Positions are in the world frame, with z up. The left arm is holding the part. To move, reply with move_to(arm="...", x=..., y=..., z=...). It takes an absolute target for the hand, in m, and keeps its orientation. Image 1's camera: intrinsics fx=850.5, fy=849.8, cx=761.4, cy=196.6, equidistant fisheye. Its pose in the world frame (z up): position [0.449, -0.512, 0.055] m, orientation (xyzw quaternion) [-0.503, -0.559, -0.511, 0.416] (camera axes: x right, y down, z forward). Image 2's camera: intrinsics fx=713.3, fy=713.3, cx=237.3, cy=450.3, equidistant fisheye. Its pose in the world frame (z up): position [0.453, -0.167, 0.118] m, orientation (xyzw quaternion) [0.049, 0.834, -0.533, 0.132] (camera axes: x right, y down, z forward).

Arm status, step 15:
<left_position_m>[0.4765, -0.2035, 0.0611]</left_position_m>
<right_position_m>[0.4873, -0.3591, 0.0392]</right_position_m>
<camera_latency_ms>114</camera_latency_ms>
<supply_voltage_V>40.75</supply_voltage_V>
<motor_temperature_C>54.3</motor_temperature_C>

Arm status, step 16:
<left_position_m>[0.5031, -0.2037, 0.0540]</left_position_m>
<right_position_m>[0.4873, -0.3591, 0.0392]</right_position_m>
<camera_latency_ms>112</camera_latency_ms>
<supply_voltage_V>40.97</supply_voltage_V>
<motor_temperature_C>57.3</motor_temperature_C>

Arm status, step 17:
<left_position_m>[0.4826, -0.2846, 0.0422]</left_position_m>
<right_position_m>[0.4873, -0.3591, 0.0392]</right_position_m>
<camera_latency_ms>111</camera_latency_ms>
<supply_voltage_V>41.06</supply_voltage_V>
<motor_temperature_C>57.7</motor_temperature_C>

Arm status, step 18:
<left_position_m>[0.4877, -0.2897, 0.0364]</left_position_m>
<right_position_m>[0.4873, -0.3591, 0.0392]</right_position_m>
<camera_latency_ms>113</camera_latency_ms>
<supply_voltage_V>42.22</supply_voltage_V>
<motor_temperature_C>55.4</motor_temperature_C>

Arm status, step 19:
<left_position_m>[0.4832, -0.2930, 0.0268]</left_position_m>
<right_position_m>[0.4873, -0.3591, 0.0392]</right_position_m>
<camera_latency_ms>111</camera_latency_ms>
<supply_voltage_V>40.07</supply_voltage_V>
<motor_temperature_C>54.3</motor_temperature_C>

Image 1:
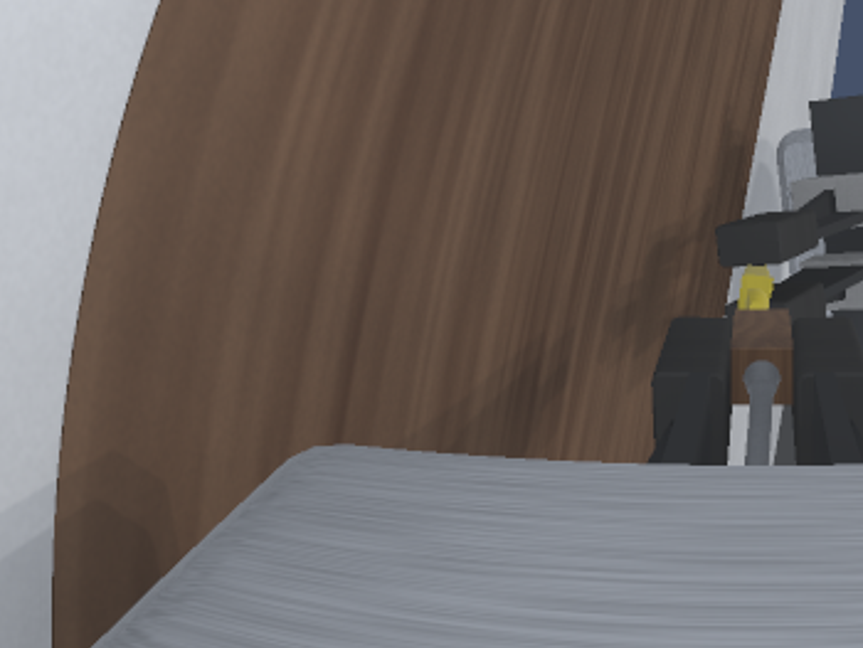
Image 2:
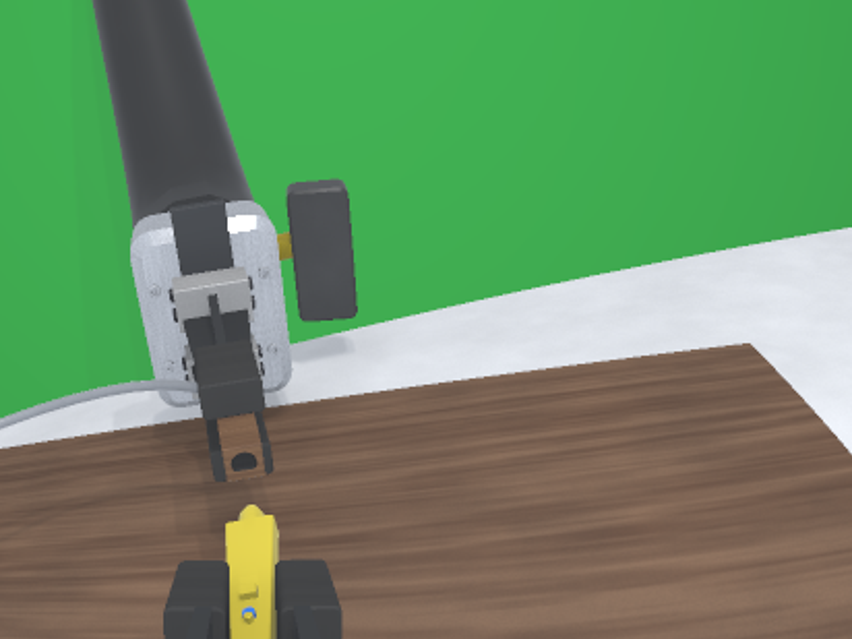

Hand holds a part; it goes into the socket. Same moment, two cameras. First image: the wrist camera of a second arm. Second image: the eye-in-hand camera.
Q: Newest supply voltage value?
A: 40.07 V

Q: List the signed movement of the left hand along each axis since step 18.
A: [-0.0045, -0.0033, -0.0096]

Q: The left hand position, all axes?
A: [0.4832, -0.2930, 0.0268]

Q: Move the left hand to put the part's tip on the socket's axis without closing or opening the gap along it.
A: move_to(arm="left", x=0.4826, y=-0.2928, z=0.0285)
